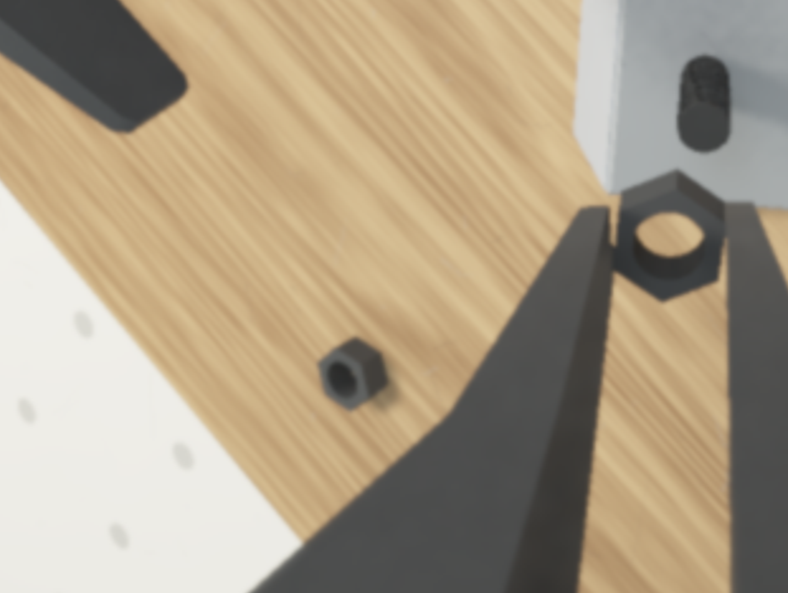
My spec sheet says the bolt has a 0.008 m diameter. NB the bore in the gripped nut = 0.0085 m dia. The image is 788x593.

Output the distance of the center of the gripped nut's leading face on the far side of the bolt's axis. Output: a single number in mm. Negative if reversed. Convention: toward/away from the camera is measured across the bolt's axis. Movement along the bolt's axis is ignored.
1.9
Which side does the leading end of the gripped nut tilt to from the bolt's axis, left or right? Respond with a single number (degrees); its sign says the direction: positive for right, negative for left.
0
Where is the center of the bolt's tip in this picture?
x=703, y=128
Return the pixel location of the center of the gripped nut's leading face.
x=670, y=223
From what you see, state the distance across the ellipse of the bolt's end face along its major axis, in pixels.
54 px
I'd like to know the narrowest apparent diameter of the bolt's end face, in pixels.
50 px
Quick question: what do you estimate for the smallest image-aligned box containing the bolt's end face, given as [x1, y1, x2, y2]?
[676, 103, 730, 153]
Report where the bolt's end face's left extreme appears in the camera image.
x=676, y=127
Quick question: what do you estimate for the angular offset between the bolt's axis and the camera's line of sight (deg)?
20°
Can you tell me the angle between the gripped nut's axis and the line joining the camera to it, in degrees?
24°
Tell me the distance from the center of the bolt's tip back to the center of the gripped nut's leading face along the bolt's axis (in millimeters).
29.6 mm
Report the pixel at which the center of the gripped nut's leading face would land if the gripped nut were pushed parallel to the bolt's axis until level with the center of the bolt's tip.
x=677, y=139
